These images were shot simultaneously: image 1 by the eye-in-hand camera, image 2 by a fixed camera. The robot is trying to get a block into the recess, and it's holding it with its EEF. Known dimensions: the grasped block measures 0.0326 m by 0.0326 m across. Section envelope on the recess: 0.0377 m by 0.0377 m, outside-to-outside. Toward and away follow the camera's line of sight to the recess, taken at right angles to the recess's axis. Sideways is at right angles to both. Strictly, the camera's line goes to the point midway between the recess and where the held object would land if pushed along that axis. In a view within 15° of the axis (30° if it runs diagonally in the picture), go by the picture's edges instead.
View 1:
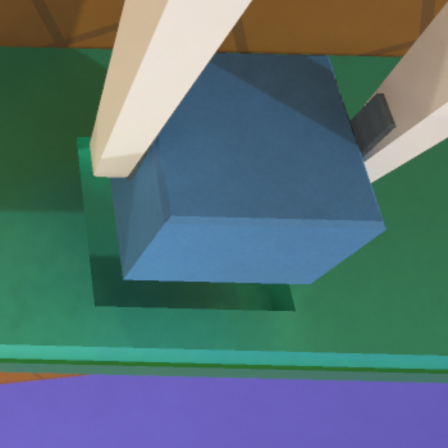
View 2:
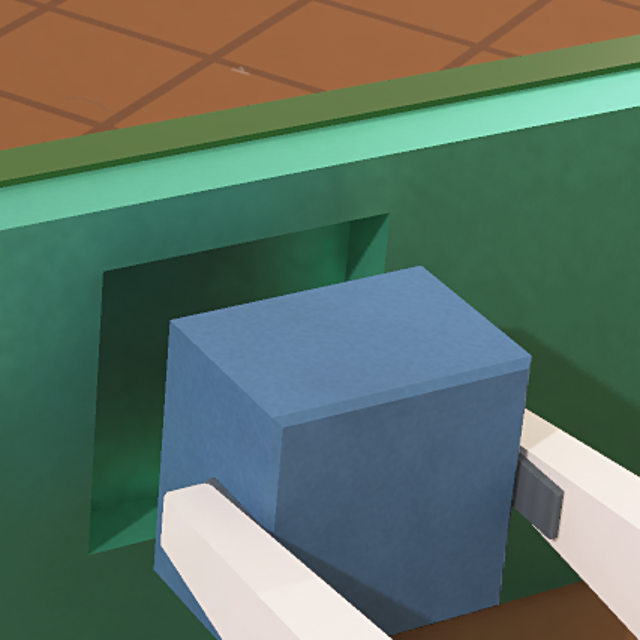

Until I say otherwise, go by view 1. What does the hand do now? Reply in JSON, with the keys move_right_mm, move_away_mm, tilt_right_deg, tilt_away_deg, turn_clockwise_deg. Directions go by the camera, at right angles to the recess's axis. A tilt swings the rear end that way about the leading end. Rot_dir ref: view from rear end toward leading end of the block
{"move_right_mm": -0.9, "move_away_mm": 1.2, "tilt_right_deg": 0, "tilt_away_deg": 0, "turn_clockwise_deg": 0}
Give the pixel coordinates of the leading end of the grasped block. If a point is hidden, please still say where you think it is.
(198, 201)
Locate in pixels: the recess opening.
(179, 218)
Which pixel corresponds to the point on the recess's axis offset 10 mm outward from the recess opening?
(197, 194)
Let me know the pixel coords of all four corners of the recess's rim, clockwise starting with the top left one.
(76, 136), (253, 141), (295, 311), (94, 306)
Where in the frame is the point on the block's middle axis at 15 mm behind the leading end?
(231, 159)
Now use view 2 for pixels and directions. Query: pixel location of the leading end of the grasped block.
(283, 413)
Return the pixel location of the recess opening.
(239, 383)
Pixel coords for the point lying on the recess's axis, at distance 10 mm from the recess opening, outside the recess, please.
(282, 425)
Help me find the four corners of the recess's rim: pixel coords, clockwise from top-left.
(103, 271), (390, 212), (361, 485), (88, 555)
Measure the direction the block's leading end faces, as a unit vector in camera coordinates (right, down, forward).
[-0.48, -0.43, 0.76]
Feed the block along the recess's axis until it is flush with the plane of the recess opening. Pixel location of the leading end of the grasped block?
(240, 372)
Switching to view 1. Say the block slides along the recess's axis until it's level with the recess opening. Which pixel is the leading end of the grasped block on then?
(179, 225)
